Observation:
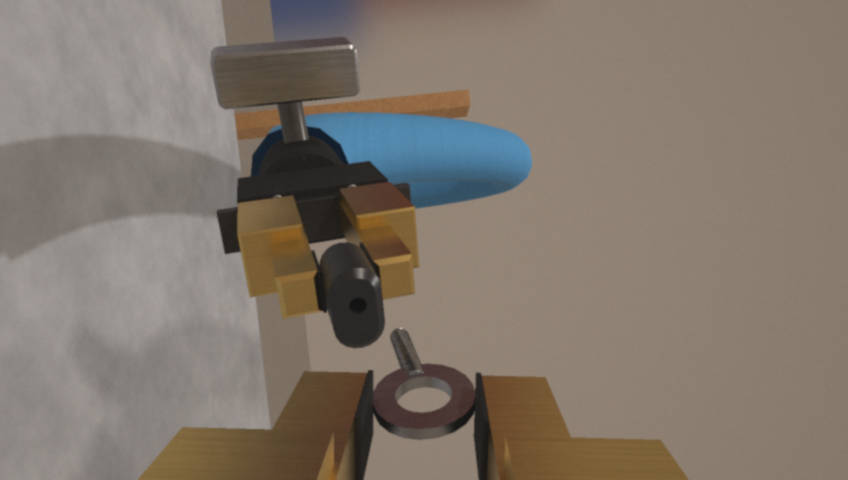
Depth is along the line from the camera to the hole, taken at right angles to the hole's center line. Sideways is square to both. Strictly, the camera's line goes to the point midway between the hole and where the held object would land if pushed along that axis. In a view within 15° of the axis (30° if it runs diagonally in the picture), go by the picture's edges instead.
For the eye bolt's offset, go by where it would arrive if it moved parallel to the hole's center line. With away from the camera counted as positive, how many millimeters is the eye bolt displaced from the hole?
-1.2 mm
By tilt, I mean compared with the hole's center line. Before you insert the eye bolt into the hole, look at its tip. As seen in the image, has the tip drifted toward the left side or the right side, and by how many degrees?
The right side, 3 degrees
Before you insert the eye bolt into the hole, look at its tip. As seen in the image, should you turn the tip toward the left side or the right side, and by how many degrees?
The left side, 3 degrees
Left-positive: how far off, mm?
-6.8 mm
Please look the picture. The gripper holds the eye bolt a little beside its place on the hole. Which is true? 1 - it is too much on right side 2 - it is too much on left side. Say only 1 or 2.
1
